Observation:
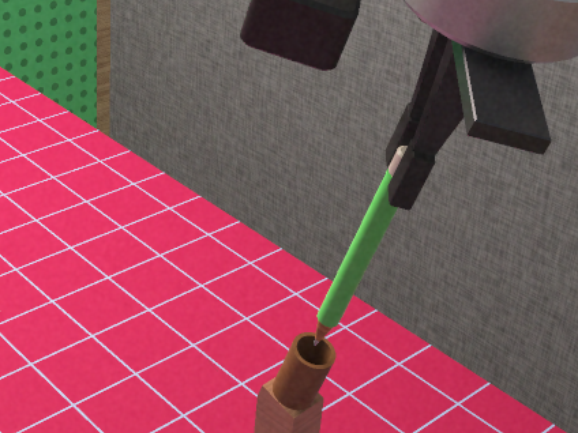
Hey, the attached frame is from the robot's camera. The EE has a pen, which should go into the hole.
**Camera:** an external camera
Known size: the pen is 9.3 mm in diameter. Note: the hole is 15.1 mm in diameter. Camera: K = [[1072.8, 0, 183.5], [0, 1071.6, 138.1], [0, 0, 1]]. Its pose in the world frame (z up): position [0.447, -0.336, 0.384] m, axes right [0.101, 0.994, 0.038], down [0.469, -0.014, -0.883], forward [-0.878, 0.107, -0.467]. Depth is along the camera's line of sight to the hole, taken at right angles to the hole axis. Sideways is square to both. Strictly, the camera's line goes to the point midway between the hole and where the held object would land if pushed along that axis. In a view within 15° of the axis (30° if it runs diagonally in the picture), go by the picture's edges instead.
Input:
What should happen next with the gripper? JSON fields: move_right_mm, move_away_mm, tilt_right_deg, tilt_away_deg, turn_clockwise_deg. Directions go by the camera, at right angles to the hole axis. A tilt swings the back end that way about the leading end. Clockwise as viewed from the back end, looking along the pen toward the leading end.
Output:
{"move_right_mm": 0.7, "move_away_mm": 1.1, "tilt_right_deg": 0, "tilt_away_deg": 0, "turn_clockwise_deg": 0}

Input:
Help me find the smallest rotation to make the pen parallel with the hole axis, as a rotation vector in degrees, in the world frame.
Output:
[0, 0, 0]

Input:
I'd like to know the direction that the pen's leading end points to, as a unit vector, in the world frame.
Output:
[-0.23, -0.17, -0.96]

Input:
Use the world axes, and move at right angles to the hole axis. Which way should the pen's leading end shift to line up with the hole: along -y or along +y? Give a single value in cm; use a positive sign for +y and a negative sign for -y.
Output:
0.12

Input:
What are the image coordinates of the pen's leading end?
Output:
(314, 344)

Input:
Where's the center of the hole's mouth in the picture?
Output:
(314, 350)

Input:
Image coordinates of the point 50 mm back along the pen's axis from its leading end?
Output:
(355, 263)

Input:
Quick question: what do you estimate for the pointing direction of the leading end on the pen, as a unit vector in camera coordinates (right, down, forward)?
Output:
[-0.23, 0.74, 0.63]

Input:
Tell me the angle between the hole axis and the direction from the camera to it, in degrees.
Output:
43°

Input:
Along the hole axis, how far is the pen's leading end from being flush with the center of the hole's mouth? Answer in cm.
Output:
0.43 cm

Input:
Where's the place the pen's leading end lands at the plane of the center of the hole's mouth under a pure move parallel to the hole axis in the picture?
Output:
(311, 351)
